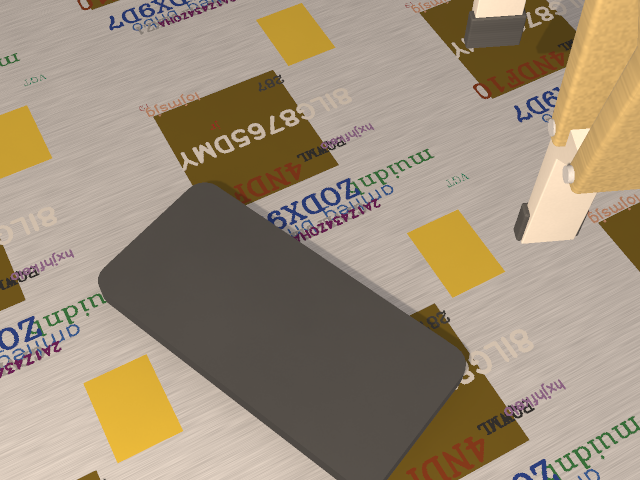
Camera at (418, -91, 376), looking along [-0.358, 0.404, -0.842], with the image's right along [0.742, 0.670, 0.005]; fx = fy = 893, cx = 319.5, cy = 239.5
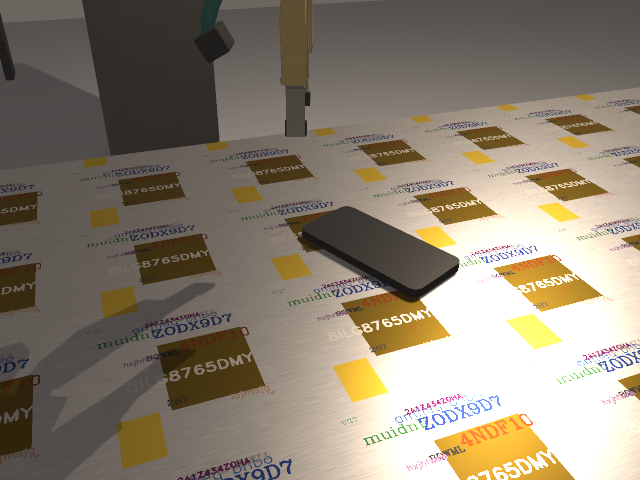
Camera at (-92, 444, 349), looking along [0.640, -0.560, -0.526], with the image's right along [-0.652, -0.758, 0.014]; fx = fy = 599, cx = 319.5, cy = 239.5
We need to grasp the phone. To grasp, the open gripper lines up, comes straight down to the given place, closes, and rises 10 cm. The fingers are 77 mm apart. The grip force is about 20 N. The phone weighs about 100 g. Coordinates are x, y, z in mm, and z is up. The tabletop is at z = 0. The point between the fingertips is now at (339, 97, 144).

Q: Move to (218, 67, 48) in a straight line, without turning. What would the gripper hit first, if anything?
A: Nothing
